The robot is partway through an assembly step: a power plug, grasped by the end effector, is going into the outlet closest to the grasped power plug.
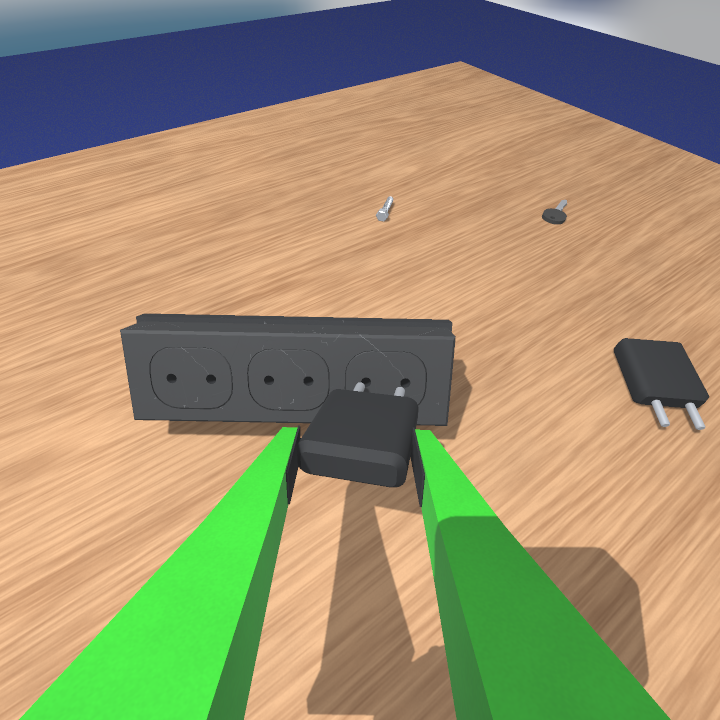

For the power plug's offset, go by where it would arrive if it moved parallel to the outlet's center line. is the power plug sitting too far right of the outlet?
no
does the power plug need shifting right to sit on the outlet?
yes
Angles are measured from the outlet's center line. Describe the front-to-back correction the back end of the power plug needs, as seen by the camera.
Leaning toward the camera
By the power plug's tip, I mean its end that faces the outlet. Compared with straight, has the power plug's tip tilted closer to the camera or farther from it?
Closer to the camera.
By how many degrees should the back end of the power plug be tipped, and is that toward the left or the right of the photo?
14°, toward the right.
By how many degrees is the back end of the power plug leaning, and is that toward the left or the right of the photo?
14°, toward the left.
